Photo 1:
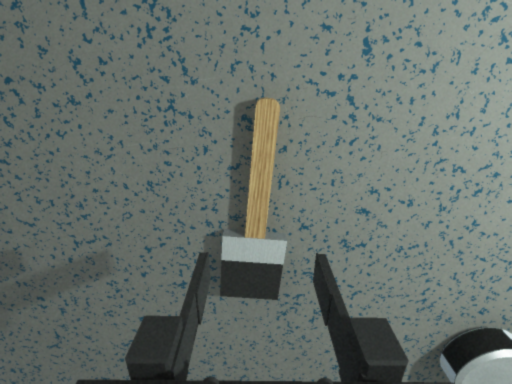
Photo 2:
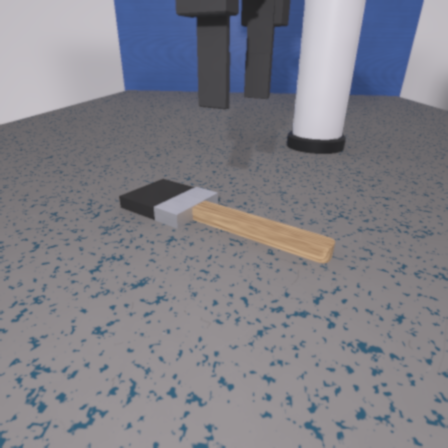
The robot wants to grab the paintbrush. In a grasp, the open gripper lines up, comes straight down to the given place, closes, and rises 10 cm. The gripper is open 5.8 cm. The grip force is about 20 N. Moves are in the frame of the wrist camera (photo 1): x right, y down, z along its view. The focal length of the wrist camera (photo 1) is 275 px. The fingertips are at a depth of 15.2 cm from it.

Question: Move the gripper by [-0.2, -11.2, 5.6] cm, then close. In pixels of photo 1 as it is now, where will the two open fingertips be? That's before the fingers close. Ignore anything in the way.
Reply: [219, 99] and [295, 100]

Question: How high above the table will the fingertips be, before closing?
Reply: 0.4 cm

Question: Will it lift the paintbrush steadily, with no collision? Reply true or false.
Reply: true

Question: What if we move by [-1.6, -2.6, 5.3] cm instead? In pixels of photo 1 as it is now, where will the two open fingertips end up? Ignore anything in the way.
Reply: [200, 211] and [278, 212]
